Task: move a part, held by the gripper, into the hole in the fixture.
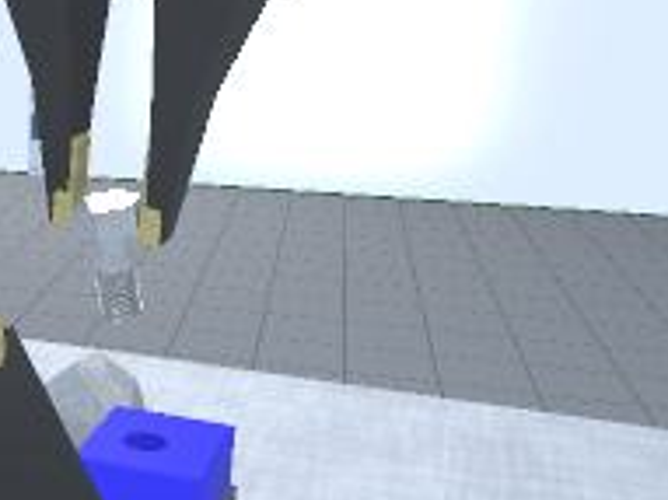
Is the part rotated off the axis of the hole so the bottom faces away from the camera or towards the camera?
Away

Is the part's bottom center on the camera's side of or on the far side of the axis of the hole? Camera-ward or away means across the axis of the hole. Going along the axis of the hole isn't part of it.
Far side

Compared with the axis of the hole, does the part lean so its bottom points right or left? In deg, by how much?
Right, 9°

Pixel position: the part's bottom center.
x=122, y=315

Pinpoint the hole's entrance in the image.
x=145, y=441

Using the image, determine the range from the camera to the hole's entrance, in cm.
32.1 cm

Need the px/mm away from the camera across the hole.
1.4

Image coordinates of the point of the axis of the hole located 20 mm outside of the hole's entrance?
x=149, y=375

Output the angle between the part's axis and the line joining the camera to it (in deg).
66°

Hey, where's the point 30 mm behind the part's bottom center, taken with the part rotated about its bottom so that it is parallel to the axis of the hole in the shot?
x=127, y=213

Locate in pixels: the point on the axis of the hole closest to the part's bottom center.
x=152, y=334

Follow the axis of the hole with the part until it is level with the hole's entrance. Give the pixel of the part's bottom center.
x=116, y=418
